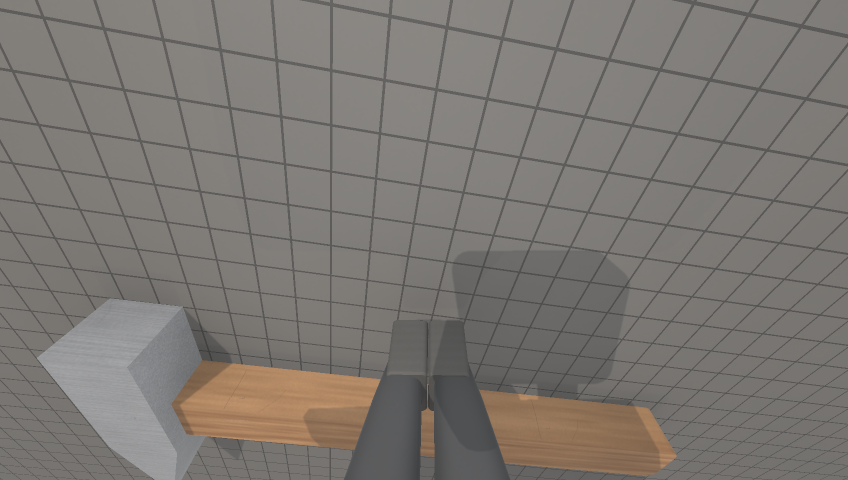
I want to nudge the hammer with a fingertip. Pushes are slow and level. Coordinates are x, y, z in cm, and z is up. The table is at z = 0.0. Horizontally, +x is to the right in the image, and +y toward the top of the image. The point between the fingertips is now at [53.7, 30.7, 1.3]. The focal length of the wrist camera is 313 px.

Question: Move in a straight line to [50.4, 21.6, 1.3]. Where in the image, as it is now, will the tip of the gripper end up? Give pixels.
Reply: [355, 470]

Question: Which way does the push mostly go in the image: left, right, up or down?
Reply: down

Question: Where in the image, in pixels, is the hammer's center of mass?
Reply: [191, 399]

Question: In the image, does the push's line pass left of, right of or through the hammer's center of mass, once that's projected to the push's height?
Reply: Right of it

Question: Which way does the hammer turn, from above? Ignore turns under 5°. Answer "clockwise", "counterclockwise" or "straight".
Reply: clockwise

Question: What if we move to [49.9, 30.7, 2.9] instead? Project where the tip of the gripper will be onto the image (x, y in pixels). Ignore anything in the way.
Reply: [279, 387]
